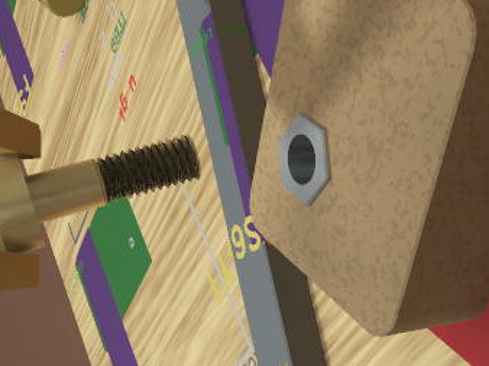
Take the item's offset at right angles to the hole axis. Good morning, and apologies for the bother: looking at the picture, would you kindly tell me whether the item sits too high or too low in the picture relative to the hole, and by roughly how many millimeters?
Too high, by 1.8 mm
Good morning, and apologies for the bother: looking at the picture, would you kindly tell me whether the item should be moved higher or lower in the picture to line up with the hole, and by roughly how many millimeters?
Lower, by 1.8 mm
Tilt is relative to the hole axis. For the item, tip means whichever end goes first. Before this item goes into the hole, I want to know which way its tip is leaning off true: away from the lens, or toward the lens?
Toward the lens
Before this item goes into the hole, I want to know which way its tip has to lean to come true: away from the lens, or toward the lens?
Away from the lens
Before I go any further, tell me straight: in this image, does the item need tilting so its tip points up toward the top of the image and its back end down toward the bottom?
No
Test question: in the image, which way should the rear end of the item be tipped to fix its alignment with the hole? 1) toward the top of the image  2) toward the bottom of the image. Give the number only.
1
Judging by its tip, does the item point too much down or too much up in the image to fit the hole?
up
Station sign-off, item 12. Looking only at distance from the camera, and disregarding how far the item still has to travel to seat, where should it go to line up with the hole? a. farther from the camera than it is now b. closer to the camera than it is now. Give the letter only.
b
